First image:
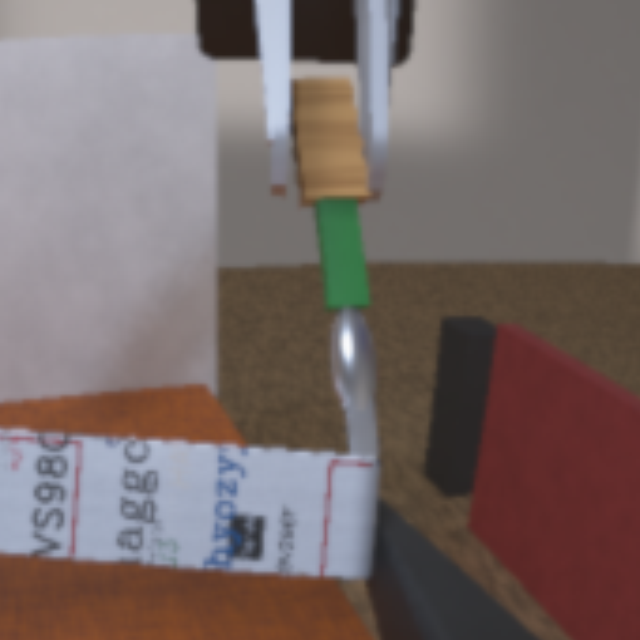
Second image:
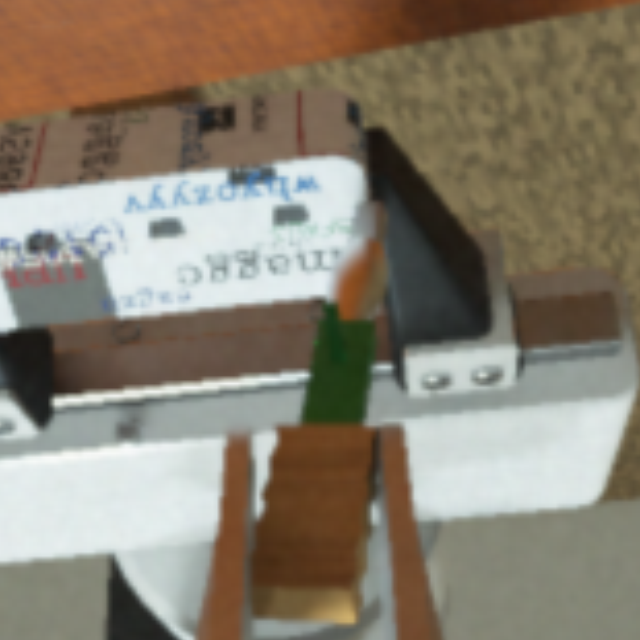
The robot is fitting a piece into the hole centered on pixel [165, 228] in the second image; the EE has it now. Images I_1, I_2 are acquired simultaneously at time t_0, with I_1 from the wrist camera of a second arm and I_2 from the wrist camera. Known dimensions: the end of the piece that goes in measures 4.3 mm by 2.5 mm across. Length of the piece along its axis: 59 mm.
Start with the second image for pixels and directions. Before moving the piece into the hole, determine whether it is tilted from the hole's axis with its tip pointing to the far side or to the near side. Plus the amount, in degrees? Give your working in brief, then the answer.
If it were straight, the piece would be seen about 36° from end-on
It's seen about 38° from end-on
Its back end leans 38 - 36 = 2° to the far side, so its tip points to the near side
So: Near side, 2°
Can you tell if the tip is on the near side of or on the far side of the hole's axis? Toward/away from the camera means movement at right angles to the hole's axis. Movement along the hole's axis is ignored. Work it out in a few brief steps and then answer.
The second image: tip at (369, 209), hole at (165, 228)
The first image: tip at (363, 457), hole at (194, 447)
Let g be the gap along the axis, d the offset away from the second image's camera, and s the offset to the right in the second image
s ≈ 24.9 mm
In the second image it looks -4.6 mm out along the axis: 0.6 g + 0.79 d - 0.1 s = -4.6
In the first image it looks 0.5 mm out along the axis: 1.0 g + 0.04 d = 0.5
Solving: g = 0.6 mm, d = -3.1 mm
So: Near side
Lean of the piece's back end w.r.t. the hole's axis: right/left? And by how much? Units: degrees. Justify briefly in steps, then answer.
Tip at (369, 209)
50 mm back along its center line: (314, 526)
If it were straight, that would be at (400, 521)
The difference has a component of 84.7 px left
At about 10.61 px/mm, that's 84.7 / 10.61 = 8.0 mm
Its back end leans asin(8.0 / 50) = 9° that way, so its tip points right
So: Left, 9°
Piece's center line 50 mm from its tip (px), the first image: (325, 136)
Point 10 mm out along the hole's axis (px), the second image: (161, 278)
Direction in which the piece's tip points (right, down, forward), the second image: [0.14, -0.65, 0.74]
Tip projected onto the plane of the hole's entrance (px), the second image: (369, 207)
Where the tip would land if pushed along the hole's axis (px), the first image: (363, 460)
